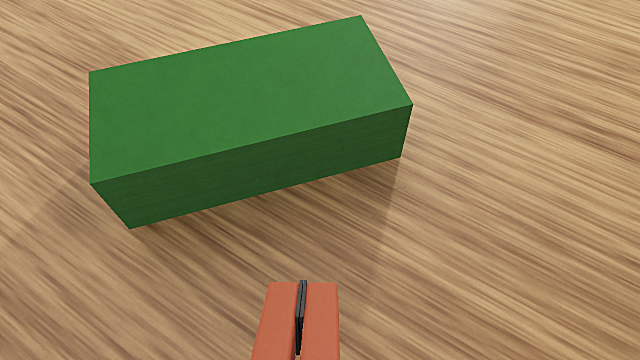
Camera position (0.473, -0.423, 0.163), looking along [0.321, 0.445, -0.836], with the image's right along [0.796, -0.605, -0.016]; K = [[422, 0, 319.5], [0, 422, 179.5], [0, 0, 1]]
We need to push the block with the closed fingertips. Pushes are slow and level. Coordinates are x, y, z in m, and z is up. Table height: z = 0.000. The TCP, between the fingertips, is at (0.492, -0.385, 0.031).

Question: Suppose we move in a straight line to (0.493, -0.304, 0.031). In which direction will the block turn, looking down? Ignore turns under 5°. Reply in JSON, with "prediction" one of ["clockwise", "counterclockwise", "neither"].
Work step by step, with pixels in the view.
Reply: The push goes from (303, 297) to (187, 138).
In the view, it goes mostly up.
The center of mass is at (251, 116). Projected to the push's height, it's at (246, 96).
The push's line passes left of the center of mass.
Pushing up, left of the center of mass, turns it clockwise.
Answer: {"prediction": "clockwise"}
